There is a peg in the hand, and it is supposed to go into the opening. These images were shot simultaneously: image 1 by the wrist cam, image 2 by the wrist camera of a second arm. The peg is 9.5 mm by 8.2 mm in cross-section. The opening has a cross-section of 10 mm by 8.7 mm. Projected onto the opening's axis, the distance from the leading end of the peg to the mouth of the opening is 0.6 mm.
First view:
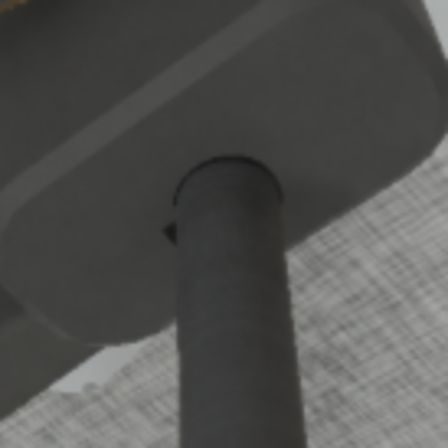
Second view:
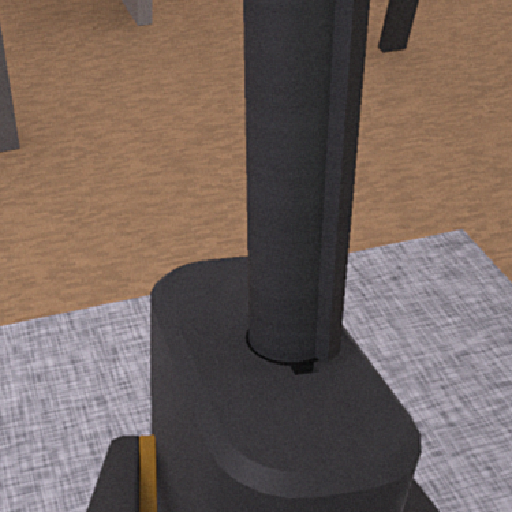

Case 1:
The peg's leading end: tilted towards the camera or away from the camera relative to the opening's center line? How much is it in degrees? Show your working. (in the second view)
If it were straight, the peg would be seen about 55° from end-on
It's seen about 52° from end-on
Its back end leans 55 - 52 = 3° towards the camera, so its leading end points away from the camera
So: Away, 3°
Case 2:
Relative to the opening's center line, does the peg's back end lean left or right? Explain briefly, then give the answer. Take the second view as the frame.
Leading end at (289, 336)
20 mm back along its center line: (294, 151)
If it were straight, that would be at (316, 147)
The difference has a component of 21.4 px left
At about 11.87 px/mm, that's 21.4 / 11.87 = 1.8 mm
Its back end leans asin(1.8 / 20) = 5° that way, so its leading end points right
So: Left
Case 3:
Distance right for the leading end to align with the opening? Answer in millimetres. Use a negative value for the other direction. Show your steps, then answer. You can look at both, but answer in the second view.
Leading end at (289, 336), opening at (287, 340)
Gap along the axis ≈ 0.6 mm
Pushed straight in, it lands at (288, 341)
Its miss has a component of 1.4 px right
Scale that way ≈ 9.81 px/mm
Offset = 1.4 / 9.81 = 0.1 mm
So: -0.1
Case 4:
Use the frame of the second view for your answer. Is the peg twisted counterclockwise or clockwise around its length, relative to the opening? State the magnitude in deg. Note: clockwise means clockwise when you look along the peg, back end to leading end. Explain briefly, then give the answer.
Across its leading end, its midline runs from (253, 319) to (328, 354)
Matched to the opening, that would run from (273, 311) to (306, 364)
So it's rolled about 32° counterclockwise
So: Counterclockwise, 32°
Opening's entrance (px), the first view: (227, 202)
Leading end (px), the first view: (227, 208)
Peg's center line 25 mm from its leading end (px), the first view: (238, 384)
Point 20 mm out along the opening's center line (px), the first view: (254, 355)
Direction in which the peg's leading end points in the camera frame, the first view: [0.09, -0.60, 0.79]
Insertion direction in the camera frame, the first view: [0.02, -0.66, 0.75]
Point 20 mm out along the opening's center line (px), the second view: (314, 153)
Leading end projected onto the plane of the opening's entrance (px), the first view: (227, 204)
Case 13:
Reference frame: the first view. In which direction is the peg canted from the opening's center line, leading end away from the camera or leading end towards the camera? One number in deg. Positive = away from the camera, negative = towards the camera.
5
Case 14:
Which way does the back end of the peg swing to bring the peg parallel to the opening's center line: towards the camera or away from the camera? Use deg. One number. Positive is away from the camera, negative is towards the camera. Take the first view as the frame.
5
